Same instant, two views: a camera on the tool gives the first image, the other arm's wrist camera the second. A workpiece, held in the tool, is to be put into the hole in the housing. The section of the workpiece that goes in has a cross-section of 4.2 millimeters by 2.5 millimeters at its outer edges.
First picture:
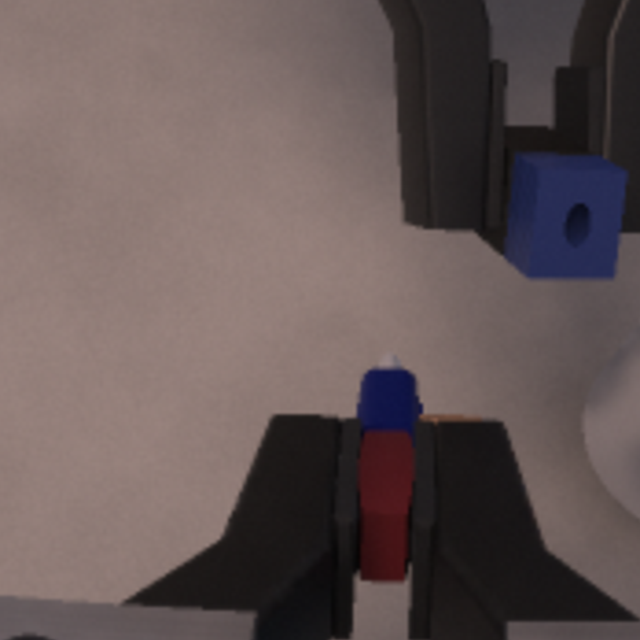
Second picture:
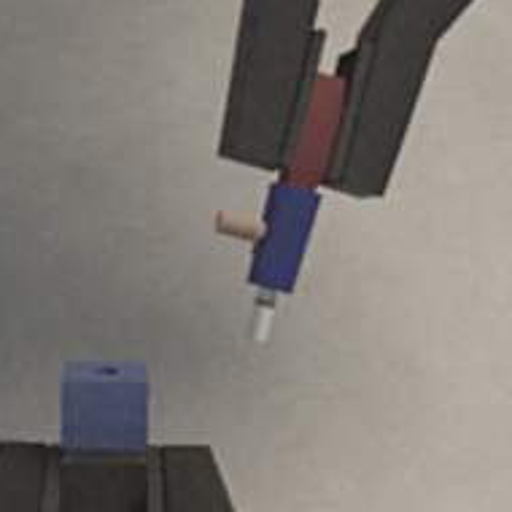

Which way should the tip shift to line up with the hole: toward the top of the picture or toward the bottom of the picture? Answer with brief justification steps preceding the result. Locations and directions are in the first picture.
Tip at (389,372), hole at (578,225)
Gap along the axis ≈ 1.2 mm
Pushed straight in, it lands at (386,368)
Its miss has a component of 128.5 px toward the bottom of the picture
Scale that way ≈ 9.91 px/mm
Offset = 128.5 / 9.91 = 13.0 mm
So: Up
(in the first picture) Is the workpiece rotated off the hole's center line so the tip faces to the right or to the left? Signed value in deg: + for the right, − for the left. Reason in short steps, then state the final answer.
Tip at (389,372)
30 mm back along its center line: (384,528)
If it were straight, that would be at (484,500)
The difference has a component of 96.5 px to the left
At about 12.35 px/mm, that's 96.5 / 12.35 = 7.8 mm
Its back end leans asin(7.8 / 30) = 15° that way, so its tip points to the right
So: 15
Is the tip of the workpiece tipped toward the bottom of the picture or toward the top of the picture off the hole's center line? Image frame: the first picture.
Up
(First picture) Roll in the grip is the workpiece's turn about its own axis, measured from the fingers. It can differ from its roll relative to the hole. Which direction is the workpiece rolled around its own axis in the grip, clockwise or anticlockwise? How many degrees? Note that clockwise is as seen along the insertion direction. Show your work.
Across its tip, its midline runs from (376,372) to (402,372)
Square in the fingers, that would run from (376,372) to (402,372)
So it's rolled about 0°
So: 0°
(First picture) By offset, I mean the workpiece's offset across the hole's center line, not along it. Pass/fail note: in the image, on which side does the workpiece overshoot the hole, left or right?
Left
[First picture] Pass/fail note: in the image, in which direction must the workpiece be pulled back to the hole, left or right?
Right
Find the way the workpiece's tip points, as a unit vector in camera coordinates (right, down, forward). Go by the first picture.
[0.04, -0.24, 0.97]
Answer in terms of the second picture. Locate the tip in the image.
(254,339)
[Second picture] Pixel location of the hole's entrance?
(105,371)
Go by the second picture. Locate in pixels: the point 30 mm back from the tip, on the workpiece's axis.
(318,101)
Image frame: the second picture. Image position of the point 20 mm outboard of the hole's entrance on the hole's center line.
(108,187)
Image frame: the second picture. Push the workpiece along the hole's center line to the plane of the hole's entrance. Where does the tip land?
(254,348)
